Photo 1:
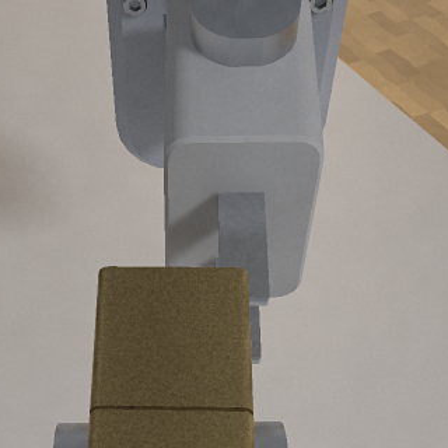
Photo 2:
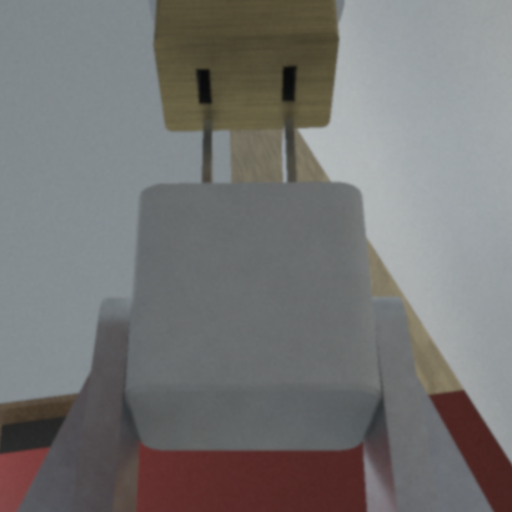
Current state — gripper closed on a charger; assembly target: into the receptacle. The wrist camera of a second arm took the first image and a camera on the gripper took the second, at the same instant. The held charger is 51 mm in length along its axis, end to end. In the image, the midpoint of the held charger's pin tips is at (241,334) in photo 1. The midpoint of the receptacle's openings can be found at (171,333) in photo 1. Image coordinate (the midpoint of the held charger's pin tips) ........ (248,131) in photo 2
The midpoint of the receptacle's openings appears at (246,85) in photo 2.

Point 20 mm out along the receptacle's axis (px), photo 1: (173,222)
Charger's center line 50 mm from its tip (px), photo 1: (233,82)
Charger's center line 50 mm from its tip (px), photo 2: (251,418)
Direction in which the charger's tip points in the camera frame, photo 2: [0.01, -0.89, 0.45]
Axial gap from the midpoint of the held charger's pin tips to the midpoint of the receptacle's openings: 0.2 mm
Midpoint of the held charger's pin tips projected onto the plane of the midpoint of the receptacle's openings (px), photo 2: (248,130)
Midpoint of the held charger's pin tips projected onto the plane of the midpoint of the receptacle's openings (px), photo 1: (241,335)
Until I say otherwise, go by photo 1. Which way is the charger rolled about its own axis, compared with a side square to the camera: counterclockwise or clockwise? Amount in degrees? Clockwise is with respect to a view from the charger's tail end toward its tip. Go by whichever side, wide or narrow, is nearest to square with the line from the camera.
Counterclockwise, 5°
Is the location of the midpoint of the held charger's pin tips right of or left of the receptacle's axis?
Right
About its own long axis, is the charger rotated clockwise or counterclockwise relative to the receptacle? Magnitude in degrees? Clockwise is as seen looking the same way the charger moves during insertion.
Clockwise, 1°
